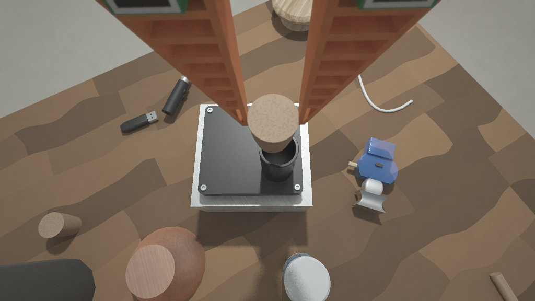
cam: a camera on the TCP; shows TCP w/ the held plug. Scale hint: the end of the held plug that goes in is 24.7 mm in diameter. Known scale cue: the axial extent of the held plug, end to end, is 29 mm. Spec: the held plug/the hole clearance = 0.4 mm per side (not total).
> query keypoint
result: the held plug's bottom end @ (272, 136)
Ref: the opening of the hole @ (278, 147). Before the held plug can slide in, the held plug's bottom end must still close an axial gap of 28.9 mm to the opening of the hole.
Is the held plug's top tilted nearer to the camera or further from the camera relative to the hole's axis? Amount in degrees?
Nearer, 3°
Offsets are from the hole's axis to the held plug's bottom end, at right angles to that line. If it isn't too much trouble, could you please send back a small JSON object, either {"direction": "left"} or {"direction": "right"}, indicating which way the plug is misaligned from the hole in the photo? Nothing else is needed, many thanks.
{"direction": "left"}
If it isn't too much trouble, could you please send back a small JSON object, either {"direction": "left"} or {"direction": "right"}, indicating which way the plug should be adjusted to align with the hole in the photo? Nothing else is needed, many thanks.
{"direction": "right"}
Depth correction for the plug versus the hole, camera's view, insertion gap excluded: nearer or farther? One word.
farther
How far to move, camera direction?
2.6 mm away from the camera.
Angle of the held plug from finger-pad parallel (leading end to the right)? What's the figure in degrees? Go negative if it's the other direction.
-1
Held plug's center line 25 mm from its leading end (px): (273, 120)
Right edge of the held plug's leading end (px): (289, 137)
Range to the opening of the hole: 18.1 cm
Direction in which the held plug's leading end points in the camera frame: [0.00, 0.29, 0.96]
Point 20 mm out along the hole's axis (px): (279, 138)
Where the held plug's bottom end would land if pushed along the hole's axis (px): (272, 151)
